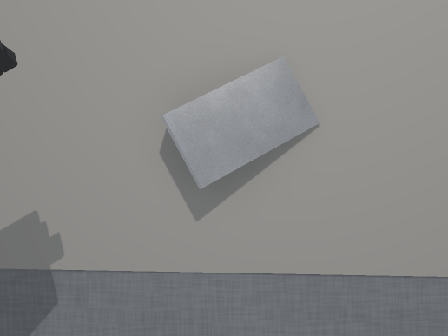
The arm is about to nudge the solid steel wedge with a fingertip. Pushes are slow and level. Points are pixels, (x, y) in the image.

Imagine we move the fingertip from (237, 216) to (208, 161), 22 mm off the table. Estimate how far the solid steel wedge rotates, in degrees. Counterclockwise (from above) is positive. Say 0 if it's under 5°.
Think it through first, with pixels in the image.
In the image, it goes mostly up.
The center of mass is at (227, 128).
The push's line passes left of the center of mass.
Pushing up, left of the center of mass, turns it clockwise.
Answer: -16
